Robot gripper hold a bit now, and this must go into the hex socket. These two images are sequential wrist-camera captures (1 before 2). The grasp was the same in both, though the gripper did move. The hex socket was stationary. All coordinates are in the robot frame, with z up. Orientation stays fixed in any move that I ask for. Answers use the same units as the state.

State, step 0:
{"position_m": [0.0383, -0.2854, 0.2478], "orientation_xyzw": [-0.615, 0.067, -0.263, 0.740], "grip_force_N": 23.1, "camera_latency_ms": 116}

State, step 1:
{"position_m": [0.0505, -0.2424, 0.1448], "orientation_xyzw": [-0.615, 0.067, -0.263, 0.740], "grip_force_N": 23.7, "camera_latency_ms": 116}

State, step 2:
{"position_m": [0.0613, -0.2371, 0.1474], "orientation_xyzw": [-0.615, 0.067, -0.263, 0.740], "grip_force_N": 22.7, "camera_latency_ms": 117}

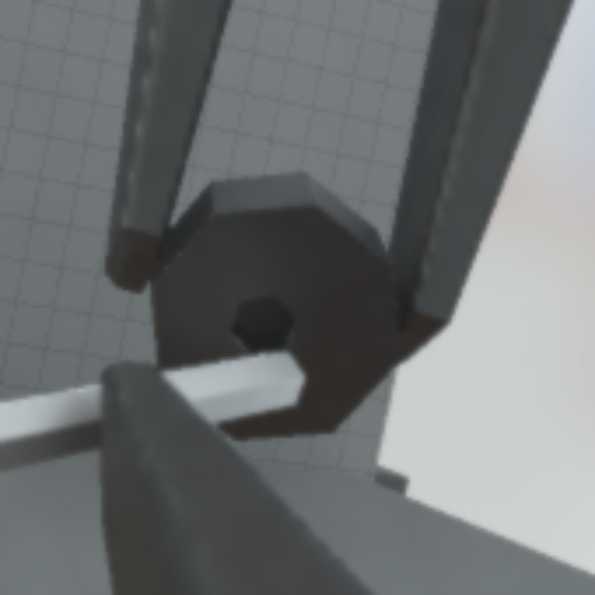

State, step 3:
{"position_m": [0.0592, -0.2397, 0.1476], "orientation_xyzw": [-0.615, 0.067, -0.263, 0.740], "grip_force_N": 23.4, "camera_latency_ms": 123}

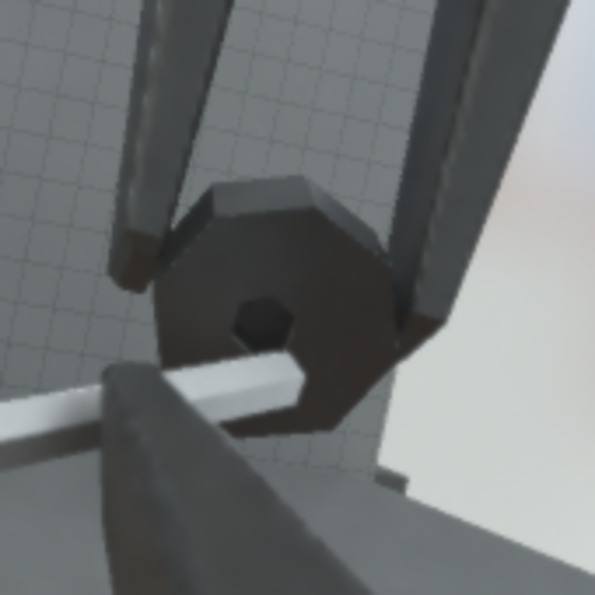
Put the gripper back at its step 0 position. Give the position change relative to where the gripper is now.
[-0.0209, -0.0457, 0.1002]
